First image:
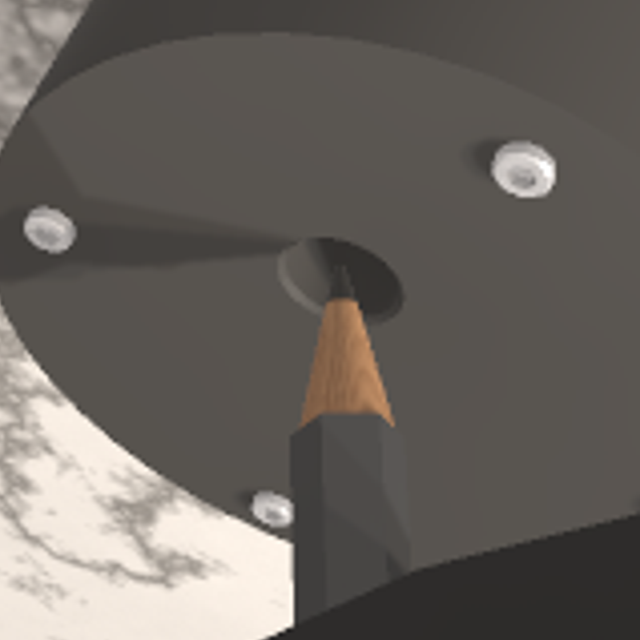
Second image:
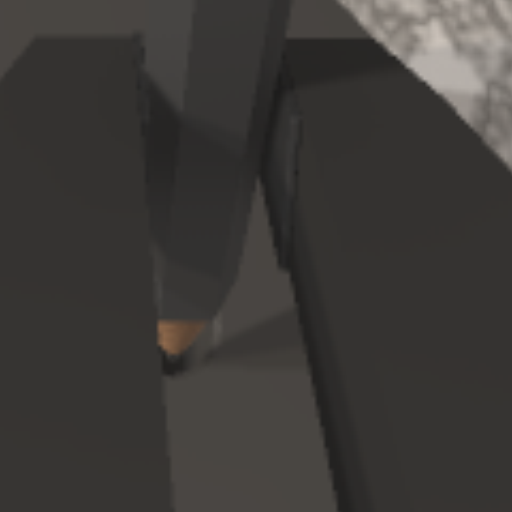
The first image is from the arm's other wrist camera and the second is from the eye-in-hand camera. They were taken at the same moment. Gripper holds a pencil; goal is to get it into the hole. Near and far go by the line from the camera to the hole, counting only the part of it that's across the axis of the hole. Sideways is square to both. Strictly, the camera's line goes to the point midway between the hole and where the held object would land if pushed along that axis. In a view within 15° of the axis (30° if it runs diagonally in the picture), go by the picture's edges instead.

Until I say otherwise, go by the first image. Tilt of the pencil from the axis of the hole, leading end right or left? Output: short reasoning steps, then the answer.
Leading end at (339,267)
30 mm back along its center line: (352,563)
If it were straight, that would be at (232,532)
The difference has a component of 123.2 px right
At about 11.93 px/mm, that's 123.2 / 11.93 = 10.3 mm
Its back end leans asin(10.3 / 30) = 20° that way, so its leading end points left
Answer: left
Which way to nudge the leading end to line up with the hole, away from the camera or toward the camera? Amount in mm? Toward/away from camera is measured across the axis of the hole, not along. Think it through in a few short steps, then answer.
The first image: leading end at (339,267), hole at (339,282)
The second image: leading end at (172,357), hole at (165,320)
Let g be the gap along the axis, d the offset away from the first image's camera, and s the offset to the right in the first image
s ≈ -0.6 mm
In the first image it looks -1.3 mm out along the axis: 0.79 g + 0.61 d = -1.3
In the second image it looks 3.3 mm across the axis (down is positive): -0.61 d - 0.79 s = 3.3
Solving: g = 1.9 mm, d = -4.6 mm
Answer: away, 4.6 mm
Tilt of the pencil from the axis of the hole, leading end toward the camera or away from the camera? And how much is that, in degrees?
toward, 2 deg
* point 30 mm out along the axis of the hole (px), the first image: (237,538)
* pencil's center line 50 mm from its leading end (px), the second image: (209,87)
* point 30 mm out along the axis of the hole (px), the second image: (296,208)
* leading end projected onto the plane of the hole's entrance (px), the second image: (164,363)
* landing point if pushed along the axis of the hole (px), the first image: (346,252)
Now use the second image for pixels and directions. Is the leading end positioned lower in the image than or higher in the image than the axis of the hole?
lower
